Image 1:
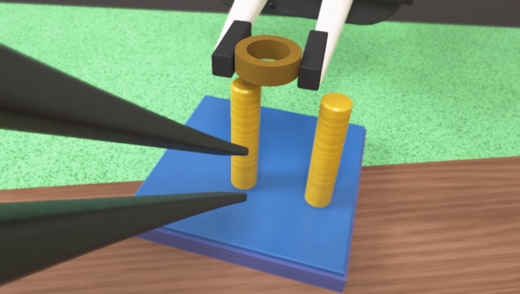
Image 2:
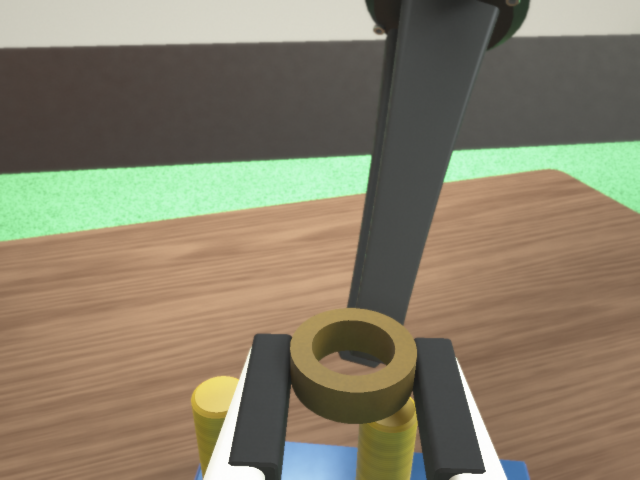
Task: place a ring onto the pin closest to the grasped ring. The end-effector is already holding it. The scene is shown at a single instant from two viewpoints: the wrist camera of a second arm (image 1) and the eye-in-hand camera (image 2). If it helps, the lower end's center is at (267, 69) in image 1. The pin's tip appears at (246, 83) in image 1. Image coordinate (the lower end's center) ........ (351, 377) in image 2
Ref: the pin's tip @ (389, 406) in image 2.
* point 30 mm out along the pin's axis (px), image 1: (248, 14)
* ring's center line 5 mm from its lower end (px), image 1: (268, 58)
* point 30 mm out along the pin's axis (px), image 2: (400, 297)
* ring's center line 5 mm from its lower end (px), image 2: (352, 359)
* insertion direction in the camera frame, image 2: [-0.01, 0.87, 0.50]
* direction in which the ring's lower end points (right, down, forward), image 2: [-0.01, 0.87, 0.50]
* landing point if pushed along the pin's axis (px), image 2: (350, 404)
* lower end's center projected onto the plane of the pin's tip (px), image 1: (266, 86)

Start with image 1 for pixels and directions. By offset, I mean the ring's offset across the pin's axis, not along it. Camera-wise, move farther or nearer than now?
Farther

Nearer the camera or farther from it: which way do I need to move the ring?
Farther from it.

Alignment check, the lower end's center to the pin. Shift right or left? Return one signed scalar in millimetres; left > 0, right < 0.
8.5
